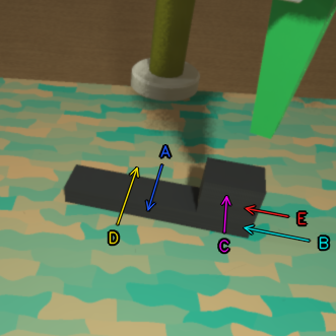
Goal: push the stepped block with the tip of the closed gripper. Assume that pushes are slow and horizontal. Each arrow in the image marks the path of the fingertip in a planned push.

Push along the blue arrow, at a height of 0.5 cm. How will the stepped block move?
It slides, and turns counterclockwise by about 30° (seen from above).
